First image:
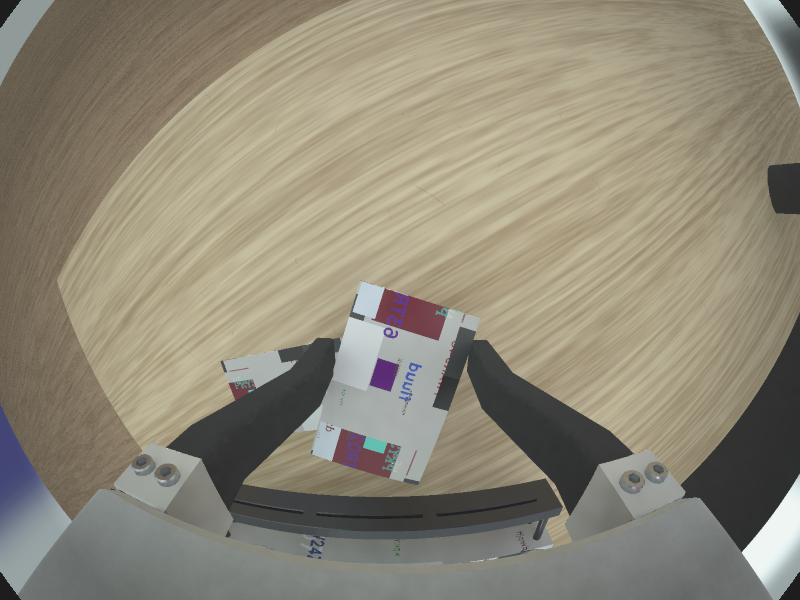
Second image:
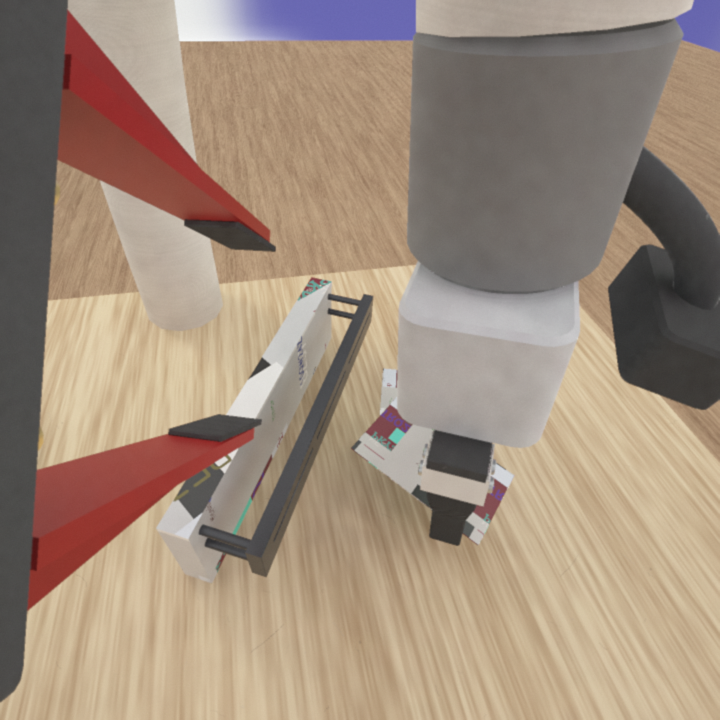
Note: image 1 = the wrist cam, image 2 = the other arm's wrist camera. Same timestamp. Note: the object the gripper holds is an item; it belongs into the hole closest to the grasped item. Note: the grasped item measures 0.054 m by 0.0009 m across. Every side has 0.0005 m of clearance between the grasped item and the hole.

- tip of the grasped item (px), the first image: (364, 471)
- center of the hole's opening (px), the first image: (368, 516)
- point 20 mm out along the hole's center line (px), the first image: (364, 491)
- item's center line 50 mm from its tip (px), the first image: (395, 378)
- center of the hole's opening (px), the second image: (332, 402)
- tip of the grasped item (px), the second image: (376, 420)
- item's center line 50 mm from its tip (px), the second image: (444, 469)
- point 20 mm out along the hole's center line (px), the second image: (363, 410)
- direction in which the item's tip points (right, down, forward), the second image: [-0.79, -0.55, 0.27]
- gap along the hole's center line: 29 mm
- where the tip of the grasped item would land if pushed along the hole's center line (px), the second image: (332, 408)
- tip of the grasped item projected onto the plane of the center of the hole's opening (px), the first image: (369, 508)
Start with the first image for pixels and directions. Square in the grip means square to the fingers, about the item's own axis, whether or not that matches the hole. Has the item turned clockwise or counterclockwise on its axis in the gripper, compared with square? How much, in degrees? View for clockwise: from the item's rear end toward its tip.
counterclockwise, 1°
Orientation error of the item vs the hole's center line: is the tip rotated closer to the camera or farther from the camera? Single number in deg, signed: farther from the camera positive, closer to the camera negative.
-6
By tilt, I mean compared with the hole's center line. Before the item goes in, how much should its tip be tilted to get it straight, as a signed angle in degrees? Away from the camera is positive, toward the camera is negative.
+6°
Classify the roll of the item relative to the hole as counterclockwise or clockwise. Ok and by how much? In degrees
clockwise, 2°
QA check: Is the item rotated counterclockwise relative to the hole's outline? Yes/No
No
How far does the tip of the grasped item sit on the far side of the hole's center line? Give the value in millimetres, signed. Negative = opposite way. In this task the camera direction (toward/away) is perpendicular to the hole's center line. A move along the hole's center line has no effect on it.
+6
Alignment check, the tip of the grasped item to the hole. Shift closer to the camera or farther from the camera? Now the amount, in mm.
closer, 6 mm
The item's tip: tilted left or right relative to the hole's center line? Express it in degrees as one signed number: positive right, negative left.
-21
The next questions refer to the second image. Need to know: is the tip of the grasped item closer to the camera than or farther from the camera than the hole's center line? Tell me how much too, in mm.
farther, 5 mm
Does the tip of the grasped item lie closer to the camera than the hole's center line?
no
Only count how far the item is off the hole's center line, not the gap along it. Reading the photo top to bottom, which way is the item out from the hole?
Toward the bottom
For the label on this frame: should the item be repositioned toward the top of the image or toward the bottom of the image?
Top
